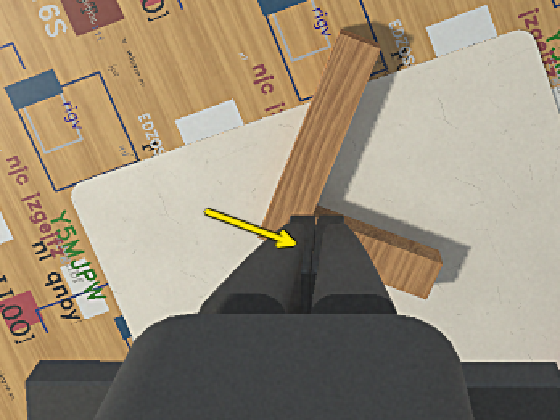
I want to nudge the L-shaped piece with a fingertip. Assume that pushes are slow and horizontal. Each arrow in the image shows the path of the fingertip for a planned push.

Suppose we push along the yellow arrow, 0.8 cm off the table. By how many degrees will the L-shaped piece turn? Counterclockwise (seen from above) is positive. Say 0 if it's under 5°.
17
